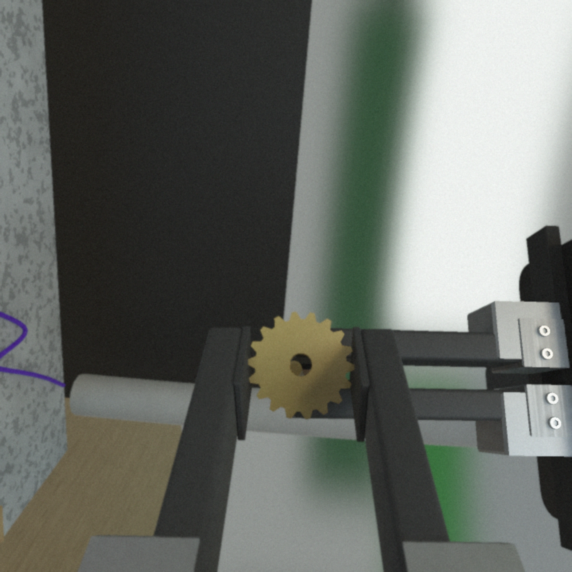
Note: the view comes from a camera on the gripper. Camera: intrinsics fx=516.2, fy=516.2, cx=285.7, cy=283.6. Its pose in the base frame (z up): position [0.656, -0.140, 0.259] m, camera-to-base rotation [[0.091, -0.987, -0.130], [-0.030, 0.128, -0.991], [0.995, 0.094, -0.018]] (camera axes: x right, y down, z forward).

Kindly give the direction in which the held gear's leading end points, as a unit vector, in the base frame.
[-0.29, -0.96, 0.03]
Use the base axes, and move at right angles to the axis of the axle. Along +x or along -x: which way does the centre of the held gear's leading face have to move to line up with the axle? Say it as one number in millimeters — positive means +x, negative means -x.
-1
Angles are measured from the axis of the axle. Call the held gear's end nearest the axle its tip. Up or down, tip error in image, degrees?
Up 5°
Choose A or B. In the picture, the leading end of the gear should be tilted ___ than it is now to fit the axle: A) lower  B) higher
A
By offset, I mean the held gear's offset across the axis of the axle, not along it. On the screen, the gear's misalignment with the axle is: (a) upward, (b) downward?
(a) upward
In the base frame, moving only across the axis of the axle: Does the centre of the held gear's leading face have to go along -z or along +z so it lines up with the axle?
-z
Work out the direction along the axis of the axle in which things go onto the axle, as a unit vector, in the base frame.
[-0.38, -0.92, 0.07]
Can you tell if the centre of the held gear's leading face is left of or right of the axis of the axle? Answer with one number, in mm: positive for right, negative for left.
2
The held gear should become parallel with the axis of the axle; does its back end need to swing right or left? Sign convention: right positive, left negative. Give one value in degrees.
-2
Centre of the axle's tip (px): [293, 368]
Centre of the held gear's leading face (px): [300, 365]
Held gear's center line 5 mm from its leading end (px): [300, 364]
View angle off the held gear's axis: 1 degree
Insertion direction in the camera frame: [0.06, 0.26, 0.96]
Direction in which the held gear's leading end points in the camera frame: [0.03, 0.17, 0.99]
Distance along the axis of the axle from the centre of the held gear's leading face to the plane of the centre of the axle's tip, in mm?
Unclear when looking along the axis: about 0 to 6 mm. A look from the side would settle it.
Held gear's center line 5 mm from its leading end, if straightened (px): [300, 363]
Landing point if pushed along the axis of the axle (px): [301, 365]
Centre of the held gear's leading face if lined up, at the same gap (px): [293, 367]
